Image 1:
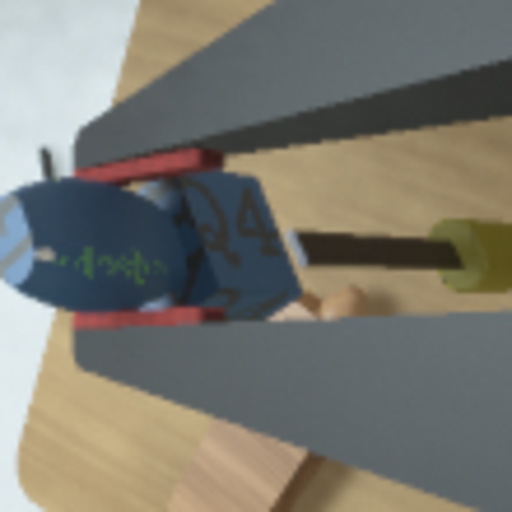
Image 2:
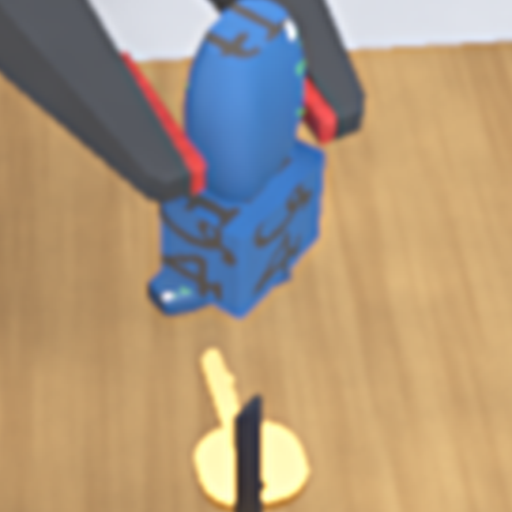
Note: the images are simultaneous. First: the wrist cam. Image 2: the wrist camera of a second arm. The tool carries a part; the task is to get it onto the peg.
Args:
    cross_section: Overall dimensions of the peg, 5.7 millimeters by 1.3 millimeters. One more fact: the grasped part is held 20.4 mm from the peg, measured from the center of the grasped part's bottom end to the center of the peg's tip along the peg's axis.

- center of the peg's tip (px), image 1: [296, 248]
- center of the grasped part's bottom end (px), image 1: [246, 258]
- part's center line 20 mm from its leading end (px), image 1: [124, 249]
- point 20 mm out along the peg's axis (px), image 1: [212, 244]
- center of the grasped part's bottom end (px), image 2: [240, 255]
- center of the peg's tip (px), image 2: [247, 407]
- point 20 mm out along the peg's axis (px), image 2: [245, 289]
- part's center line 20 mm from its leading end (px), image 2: [243, 137]
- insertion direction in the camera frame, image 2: [0.01, 0.70, 0.72]
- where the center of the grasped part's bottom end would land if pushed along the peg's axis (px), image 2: [242, 376]
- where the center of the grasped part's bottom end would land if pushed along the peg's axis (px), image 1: [331, 261]
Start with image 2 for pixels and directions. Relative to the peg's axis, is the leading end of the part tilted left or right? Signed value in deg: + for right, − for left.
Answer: -1
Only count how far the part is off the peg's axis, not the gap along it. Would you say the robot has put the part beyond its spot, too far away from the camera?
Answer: Yes
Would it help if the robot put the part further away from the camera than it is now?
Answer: No
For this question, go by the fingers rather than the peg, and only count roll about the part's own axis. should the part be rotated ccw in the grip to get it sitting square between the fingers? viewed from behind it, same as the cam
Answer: no
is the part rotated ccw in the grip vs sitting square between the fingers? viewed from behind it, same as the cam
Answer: yes
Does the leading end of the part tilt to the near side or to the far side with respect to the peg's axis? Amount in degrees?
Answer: far side, 9°
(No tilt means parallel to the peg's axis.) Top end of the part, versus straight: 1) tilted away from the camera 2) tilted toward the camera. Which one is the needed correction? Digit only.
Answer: 1
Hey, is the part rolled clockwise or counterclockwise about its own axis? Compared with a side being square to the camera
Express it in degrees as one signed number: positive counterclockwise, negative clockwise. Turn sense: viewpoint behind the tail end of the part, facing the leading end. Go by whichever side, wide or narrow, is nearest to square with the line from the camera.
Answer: -35
